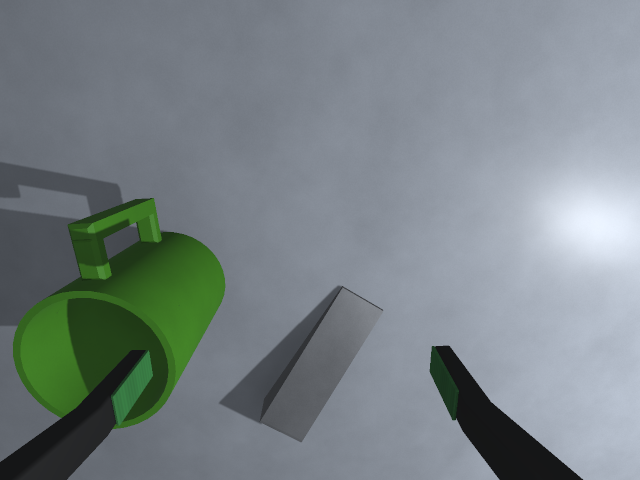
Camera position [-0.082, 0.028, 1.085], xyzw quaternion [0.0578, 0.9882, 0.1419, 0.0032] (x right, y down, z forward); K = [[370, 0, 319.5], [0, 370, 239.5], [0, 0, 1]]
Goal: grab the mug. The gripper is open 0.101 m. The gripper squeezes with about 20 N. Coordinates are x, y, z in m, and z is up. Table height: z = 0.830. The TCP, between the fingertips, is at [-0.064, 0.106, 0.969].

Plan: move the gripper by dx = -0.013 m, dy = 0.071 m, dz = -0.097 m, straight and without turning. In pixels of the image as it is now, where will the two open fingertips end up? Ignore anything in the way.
[259, 365] and [410, 363]

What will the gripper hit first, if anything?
Nothing

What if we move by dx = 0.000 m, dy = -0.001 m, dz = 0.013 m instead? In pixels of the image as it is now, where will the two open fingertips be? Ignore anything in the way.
[134, 384] and [441, 380]

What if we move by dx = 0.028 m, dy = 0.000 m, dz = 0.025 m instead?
[23, 422] and [361, 417]
